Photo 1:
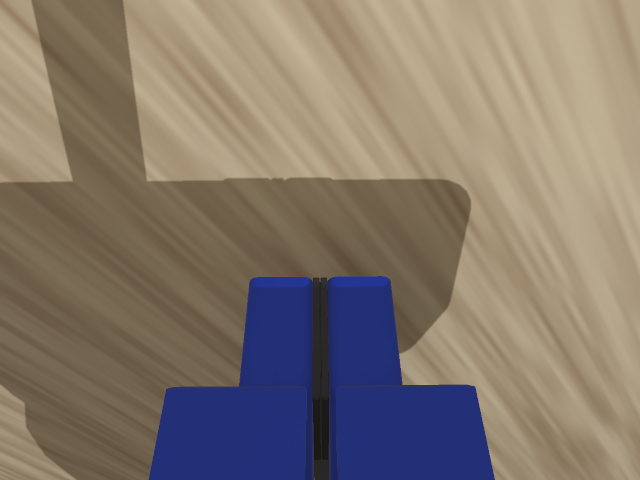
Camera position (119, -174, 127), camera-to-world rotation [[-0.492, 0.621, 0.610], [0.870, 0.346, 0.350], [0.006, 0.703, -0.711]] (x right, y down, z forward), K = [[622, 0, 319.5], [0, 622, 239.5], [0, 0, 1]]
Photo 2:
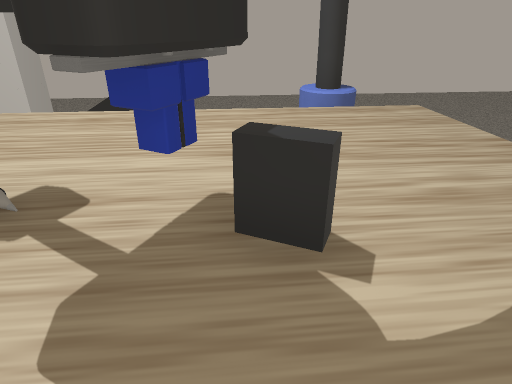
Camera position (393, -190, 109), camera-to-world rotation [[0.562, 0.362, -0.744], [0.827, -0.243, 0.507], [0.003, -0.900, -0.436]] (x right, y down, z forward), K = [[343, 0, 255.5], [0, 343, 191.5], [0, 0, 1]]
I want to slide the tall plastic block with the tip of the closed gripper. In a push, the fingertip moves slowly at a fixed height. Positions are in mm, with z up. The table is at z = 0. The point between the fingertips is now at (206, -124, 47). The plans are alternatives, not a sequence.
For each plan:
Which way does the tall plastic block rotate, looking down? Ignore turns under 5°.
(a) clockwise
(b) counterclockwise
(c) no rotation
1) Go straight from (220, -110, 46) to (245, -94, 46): c
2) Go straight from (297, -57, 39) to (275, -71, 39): c
